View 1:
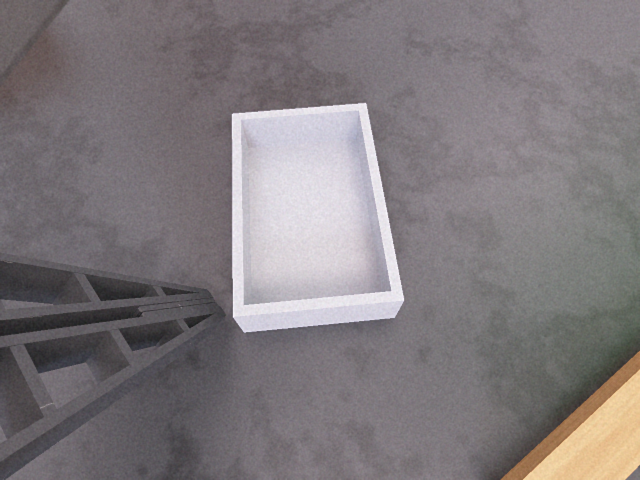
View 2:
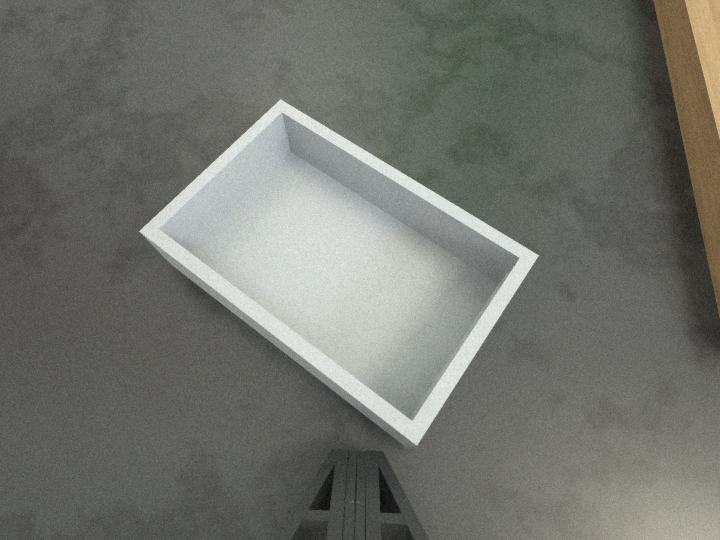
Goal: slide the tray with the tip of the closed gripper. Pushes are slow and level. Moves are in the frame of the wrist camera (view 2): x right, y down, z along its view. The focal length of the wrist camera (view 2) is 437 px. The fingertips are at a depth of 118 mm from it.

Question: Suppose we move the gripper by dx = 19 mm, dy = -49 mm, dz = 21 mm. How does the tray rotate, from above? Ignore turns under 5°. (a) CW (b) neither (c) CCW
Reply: c

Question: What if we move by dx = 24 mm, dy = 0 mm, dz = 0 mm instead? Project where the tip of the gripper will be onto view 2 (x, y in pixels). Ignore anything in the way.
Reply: (443, 472)
